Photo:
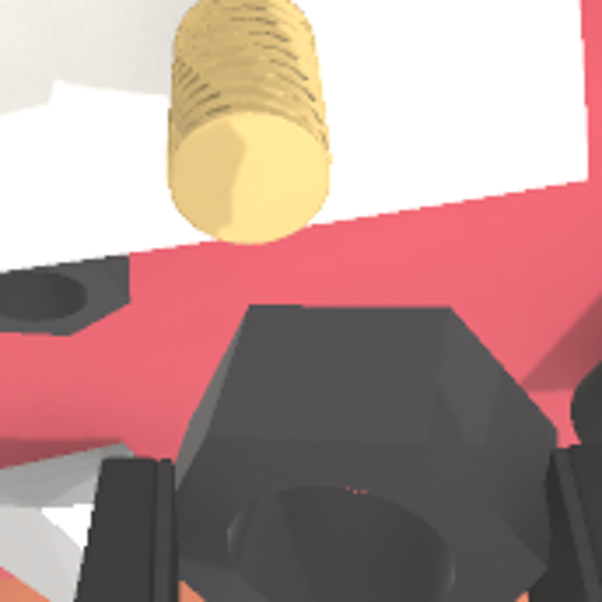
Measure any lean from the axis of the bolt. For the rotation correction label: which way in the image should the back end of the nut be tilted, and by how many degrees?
Right, 13.7°
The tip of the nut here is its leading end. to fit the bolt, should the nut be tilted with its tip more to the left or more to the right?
left
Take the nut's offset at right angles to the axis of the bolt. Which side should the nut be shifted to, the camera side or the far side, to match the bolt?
The camera side, 3.7 mm.
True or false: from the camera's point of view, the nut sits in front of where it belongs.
False
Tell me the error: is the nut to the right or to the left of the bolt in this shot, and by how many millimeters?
To the right, 10.6 millimeters
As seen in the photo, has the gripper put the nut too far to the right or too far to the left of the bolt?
It has put it too far to the right.
